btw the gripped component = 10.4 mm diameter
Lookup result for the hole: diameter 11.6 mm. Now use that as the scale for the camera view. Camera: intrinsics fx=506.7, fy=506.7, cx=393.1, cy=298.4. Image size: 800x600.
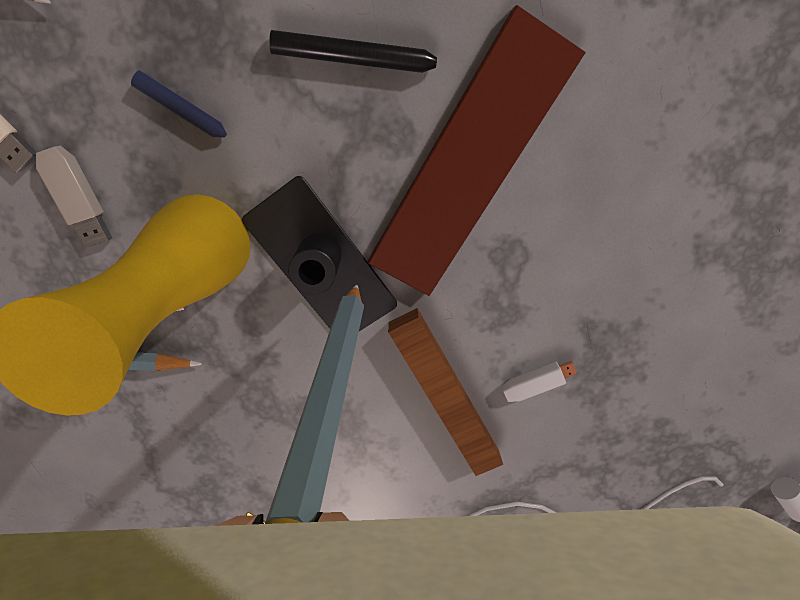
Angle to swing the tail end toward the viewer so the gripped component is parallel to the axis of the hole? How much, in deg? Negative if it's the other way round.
+1

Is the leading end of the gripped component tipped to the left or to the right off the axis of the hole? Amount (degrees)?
2° right

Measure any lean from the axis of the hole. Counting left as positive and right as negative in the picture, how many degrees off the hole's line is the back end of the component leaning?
2°

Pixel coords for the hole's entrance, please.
(311, 272)

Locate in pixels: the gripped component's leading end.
(356, 286)

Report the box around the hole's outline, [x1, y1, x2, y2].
[298, 259, 325, 284]

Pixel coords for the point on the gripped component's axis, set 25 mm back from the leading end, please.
(350, 309)

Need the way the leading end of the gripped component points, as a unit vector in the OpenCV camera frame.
[0.03, -0.38, 0.92]

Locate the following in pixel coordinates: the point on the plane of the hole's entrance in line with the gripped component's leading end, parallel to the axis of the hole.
(357, 280)
